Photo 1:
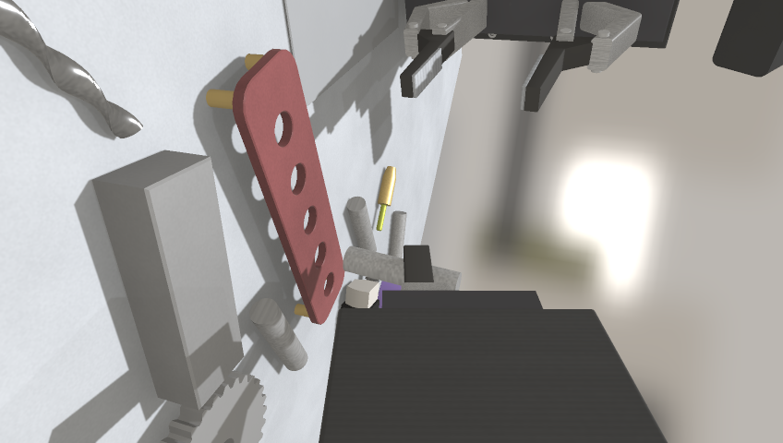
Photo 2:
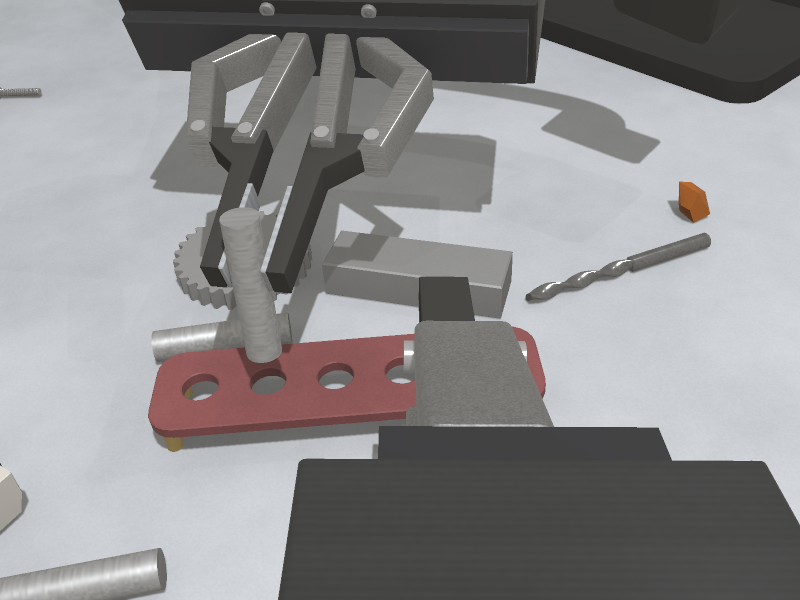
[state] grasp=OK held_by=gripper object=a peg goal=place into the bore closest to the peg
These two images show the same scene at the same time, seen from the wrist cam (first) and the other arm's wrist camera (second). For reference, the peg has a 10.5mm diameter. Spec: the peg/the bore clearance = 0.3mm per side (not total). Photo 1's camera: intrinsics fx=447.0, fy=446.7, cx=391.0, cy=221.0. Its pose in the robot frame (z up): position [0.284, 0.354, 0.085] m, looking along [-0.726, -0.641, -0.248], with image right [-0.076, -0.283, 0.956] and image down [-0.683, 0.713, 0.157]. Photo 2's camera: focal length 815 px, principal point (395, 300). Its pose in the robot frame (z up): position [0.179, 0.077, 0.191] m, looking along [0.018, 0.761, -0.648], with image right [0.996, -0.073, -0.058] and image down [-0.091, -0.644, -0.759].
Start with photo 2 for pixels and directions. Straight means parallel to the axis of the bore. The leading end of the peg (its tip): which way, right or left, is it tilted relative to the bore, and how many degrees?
Left, 2°
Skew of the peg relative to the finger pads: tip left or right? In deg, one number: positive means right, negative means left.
0
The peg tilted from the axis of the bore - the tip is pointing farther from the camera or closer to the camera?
Closer
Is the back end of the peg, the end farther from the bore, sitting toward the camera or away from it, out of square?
Away from it
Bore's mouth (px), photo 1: (320, 255)
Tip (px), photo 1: (348, 258)
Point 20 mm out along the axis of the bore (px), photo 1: (366, 263)
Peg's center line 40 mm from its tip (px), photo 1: (443, 282)
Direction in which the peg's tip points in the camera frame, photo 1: [-0.93, -0.20, 0.31]
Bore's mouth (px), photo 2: (267, 380)
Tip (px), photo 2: (264, 351)
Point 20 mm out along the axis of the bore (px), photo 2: (256, 332)
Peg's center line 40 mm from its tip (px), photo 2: (242, 235)
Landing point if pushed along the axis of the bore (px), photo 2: (270, 380)
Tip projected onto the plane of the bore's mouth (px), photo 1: (320, 253)
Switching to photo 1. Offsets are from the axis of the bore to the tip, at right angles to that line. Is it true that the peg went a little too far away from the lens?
No
